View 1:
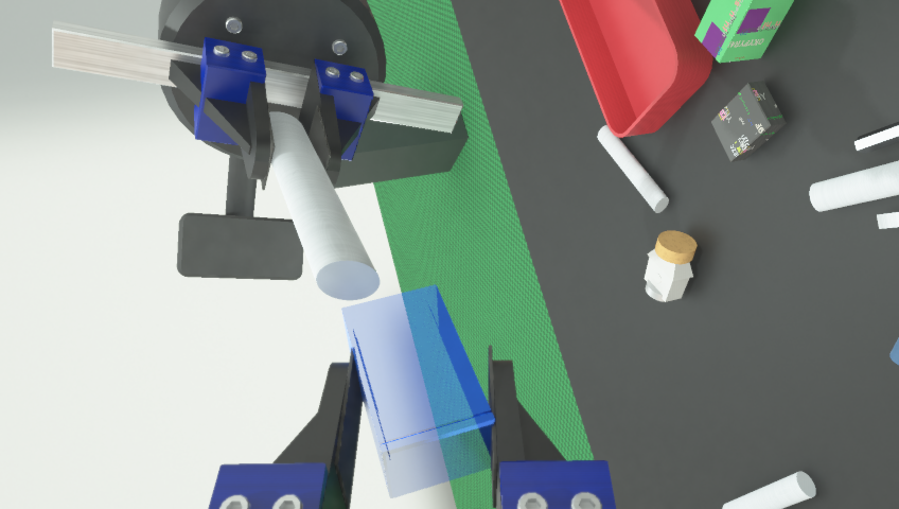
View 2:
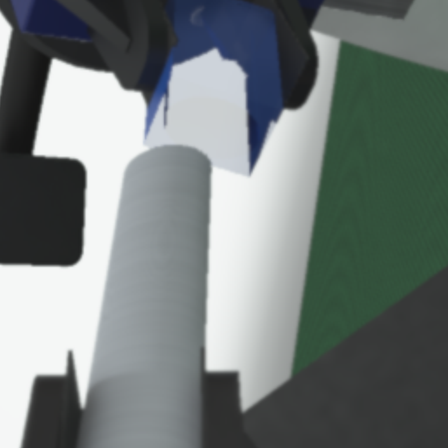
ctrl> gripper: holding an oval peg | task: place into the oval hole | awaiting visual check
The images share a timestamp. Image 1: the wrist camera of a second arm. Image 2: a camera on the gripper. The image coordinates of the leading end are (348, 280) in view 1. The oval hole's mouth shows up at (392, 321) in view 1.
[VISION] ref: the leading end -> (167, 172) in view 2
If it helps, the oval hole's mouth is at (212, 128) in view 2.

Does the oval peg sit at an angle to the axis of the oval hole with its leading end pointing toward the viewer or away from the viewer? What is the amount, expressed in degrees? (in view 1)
6 deg toward
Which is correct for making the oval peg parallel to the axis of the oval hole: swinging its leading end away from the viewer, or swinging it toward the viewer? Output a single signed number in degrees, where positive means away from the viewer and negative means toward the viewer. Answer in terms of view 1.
6
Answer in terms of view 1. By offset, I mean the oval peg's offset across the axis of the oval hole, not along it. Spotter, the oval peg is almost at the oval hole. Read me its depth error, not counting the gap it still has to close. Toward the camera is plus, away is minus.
+4 mm
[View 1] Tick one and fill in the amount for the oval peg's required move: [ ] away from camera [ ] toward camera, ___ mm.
Away from camera, 4 mm
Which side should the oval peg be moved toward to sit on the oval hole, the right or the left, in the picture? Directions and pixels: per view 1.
right
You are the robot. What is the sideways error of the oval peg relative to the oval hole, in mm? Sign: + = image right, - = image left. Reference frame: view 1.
-6 mm
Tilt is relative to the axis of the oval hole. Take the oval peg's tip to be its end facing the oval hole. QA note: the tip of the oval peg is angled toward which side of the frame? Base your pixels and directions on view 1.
Right
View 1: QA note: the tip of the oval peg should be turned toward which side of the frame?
Left
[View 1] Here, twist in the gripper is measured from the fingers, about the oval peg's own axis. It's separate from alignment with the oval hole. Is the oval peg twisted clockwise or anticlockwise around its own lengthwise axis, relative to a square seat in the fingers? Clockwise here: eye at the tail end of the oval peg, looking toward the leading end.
anticlockwise
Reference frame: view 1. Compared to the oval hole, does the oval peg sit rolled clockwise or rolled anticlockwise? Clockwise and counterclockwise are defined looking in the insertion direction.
anticlockwise
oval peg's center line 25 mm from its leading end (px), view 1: (323, 224)
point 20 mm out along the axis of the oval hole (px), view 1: (371, 261)
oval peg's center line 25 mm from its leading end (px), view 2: (158, 254)
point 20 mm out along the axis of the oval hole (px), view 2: (212, 198)
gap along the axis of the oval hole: 12 mm
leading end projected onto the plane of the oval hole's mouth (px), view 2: (169, 132)
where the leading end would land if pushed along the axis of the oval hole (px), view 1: (360, 317)
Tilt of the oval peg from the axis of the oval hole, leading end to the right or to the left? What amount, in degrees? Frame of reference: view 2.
1 deg right
